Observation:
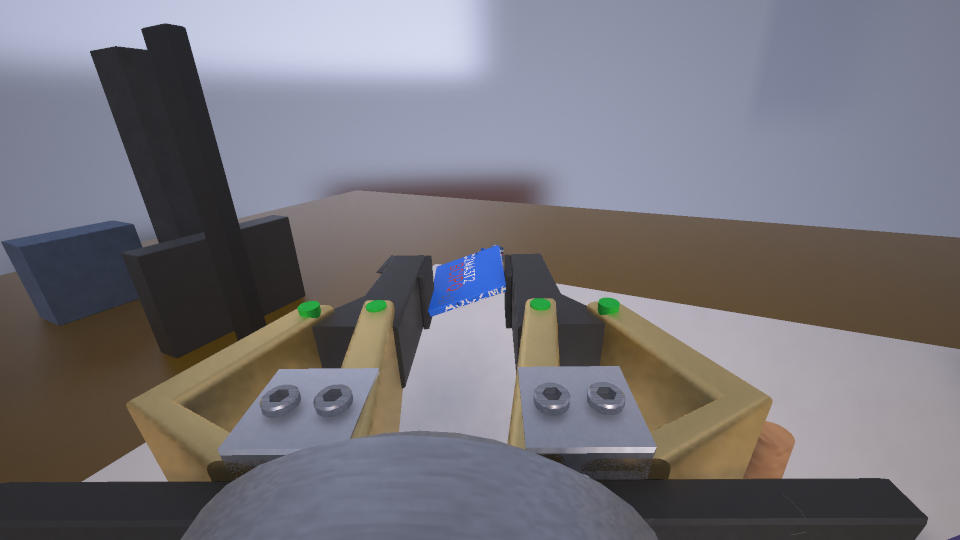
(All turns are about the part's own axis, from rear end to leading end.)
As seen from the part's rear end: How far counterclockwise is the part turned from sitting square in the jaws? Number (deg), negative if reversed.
19
